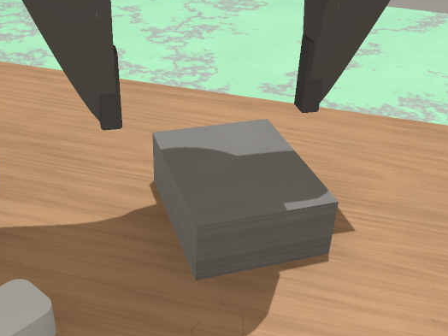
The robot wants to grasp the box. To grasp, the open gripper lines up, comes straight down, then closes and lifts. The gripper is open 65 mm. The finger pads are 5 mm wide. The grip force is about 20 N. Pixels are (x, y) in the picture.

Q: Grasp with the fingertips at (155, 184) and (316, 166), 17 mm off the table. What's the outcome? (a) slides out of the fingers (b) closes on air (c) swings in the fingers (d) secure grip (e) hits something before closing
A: d
